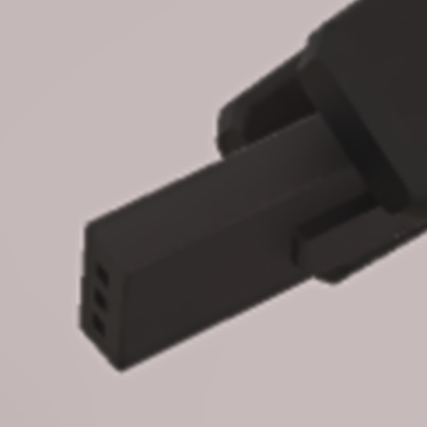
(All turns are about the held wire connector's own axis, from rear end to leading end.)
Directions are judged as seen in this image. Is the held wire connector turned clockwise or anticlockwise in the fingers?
Anticlockwise
